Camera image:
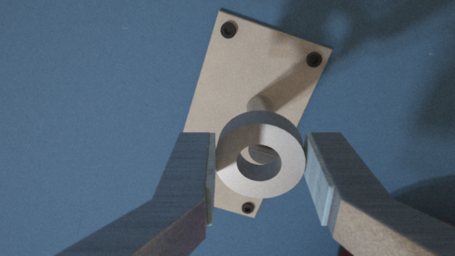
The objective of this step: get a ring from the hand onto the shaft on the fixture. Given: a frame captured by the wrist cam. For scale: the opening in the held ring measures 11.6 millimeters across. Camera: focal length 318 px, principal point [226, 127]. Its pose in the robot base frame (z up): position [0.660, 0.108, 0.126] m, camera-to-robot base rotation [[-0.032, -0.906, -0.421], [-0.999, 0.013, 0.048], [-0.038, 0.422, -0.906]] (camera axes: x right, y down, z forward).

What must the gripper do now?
Swing the ring's back end 5° right and 3° toward the camera, pivoting on its leading end. Move the ring 1.7 mm right and 6.8 mm away from the camera. Then push it straight on.

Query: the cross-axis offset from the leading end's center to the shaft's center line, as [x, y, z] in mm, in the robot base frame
[-6.5, -2.6, 0.0]

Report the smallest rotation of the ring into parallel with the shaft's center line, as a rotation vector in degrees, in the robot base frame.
[5, 4, 0]

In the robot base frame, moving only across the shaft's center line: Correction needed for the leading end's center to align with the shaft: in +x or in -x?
-x
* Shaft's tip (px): [265, 149]
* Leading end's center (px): [259, 147]
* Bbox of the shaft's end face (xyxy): [248, 133, 283, 164]
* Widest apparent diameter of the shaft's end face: 35 px
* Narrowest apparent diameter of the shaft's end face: 31 px
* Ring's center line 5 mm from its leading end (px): [259, 158]
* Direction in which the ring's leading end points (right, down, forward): [0.12, -0.49, 0.87]
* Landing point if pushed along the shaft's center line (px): [257, 130]
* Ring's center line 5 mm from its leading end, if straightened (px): [260, 156]
